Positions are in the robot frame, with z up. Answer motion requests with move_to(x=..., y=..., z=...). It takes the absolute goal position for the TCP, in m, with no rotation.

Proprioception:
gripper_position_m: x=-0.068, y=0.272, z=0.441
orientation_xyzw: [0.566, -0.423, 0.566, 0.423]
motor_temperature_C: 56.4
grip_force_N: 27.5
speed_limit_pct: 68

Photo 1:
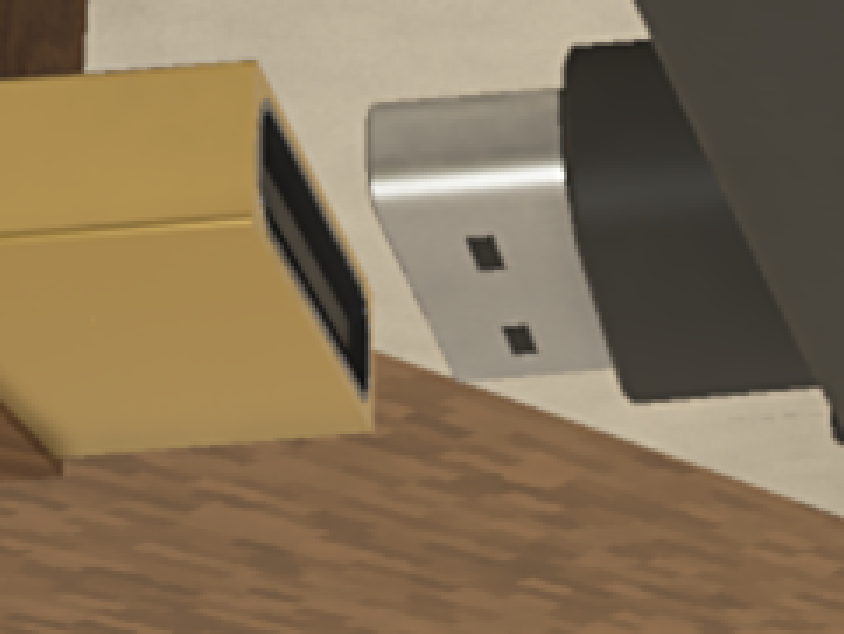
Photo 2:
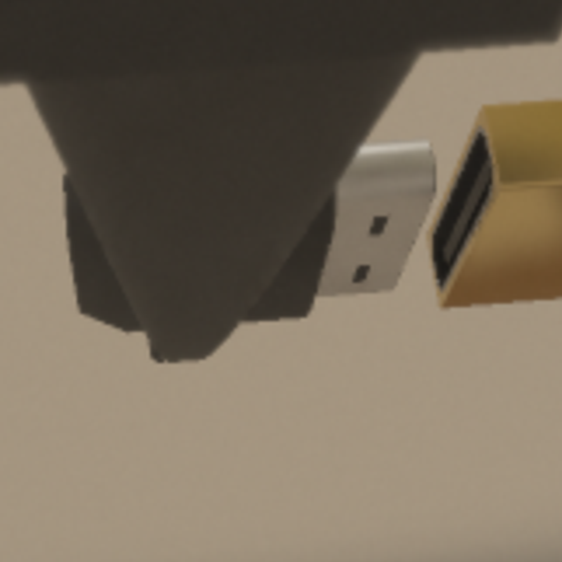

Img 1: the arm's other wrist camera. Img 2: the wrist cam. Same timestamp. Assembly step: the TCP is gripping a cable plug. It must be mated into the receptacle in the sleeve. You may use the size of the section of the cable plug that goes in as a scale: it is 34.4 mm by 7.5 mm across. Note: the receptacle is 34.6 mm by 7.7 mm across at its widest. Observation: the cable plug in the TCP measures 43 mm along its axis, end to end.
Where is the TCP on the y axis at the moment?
0.272 m

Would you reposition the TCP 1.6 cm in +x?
move_to(x=-0.052, y=0.272, z=0.441)
